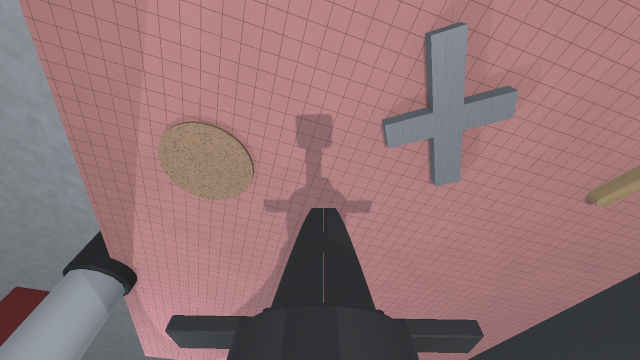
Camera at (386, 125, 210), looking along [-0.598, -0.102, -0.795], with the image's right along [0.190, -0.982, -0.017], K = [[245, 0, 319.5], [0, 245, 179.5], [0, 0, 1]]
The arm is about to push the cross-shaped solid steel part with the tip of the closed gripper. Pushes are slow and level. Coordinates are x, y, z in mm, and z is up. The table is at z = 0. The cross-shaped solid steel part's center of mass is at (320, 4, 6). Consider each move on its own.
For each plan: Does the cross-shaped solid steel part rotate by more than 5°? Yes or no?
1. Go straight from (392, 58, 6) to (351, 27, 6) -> No
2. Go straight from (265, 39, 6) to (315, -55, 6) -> Yes
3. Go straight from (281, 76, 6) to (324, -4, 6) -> No
